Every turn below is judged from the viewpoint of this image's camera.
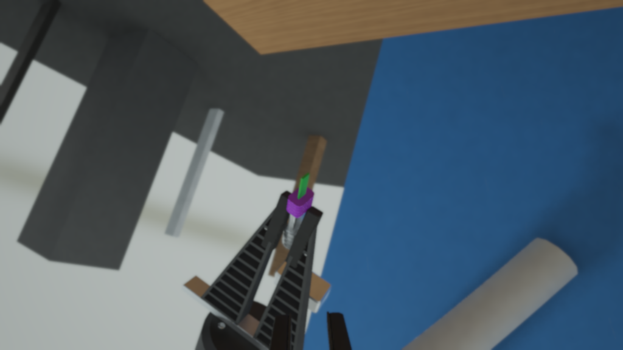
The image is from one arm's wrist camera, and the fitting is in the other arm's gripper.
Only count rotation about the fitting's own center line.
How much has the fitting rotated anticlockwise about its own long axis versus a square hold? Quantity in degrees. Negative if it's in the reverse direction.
-7

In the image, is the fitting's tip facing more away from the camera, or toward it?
toward
